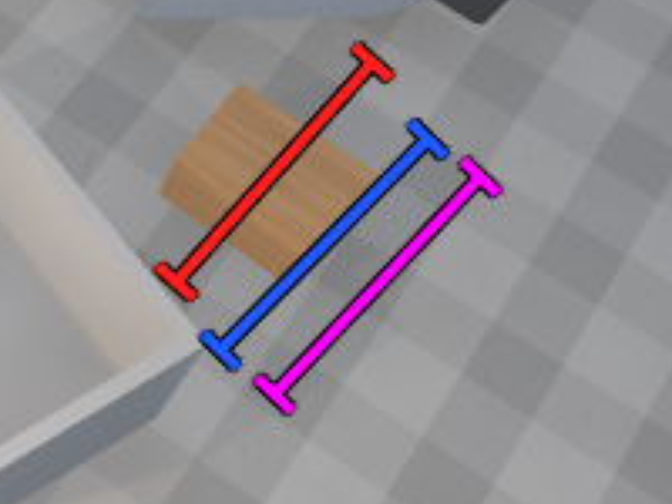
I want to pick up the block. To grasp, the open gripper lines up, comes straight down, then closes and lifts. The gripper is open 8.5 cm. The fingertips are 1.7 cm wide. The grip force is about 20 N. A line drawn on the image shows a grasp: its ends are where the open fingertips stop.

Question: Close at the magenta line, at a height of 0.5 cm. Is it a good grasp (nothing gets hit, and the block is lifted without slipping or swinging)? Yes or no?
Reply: No
